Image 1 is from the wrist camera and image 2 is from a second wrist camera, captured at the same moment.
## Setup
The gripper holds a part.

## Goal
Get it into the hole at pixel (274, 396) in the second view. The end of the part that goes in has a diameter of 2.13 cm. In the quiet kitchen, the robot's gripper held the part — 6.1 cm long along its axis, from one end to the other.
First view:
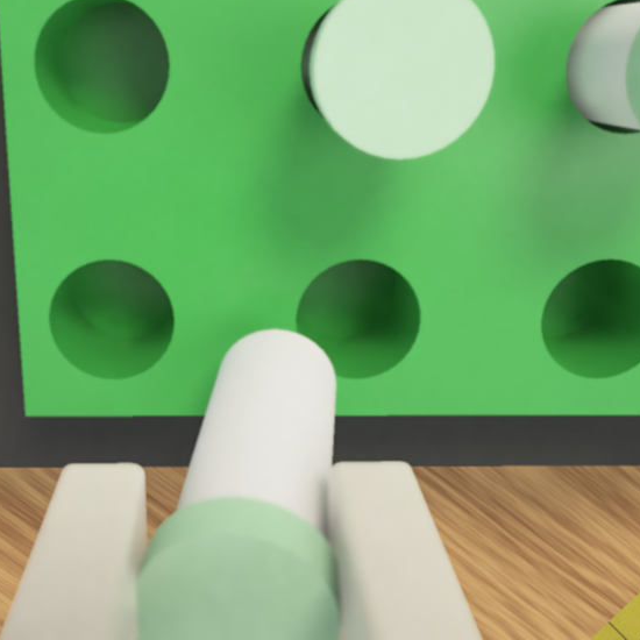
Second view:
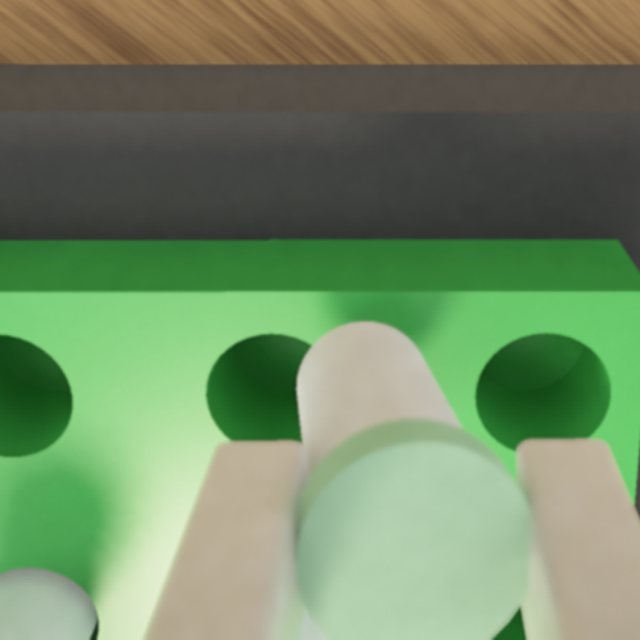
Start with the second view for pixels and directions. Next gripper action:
Tilt the part's back end 6° left and 9° away from the camera, pivoting on its tip. Shift the part 14 mm left and 11 mm away from the camera. Then push it straight in.

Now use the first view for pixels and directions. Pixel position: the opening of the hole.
(358, 320)

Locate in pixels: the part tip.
(277, 380)

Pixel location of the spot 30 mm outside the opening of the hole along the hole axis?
(384, 374)

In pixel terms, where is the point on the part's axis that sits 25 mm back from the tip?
(263, 456)

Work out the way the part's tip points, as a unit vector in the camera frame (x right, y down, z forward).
[0.13, -0.40, 0.91]

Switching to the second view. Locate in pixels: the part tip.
(362, 383)

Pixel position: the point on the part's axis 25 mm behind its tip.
(379, 437)

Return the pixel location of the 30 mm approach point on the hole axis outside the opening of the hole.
(249, 487)

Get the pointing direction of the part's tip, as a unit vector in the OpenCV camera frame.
[-0.14, -0.18, 0.97]

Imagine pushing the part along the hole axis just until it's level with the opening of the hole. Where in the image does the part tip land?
(365, 354)

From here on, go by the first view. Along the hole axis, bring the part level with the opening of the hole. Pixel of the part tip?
(274, 359)
